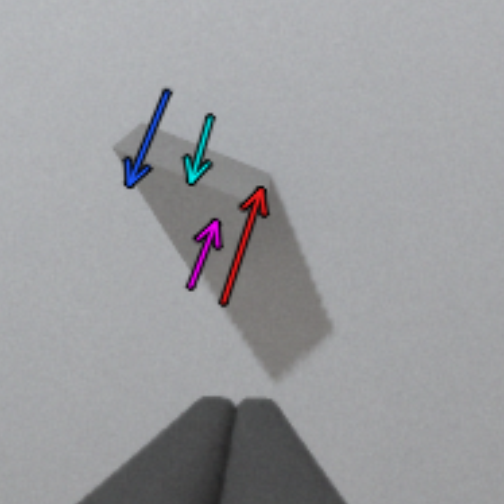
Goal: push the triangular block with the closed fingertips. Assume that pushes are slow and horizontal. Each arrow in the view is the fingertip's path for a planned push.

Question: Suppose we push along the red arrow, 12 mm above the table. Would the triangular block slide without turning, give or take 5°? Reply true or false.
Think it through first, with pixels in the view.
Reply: The push goes from (223, 302) to (261, 190).
In the view, it goes mostly up.
The center of mass is at (199, 194). Projected to the push's height, it's at (203, 187).
The push's line passes right of the center of mass.
Pushing up, right of the center of mass, turns it counterclockwise.
Answer: false
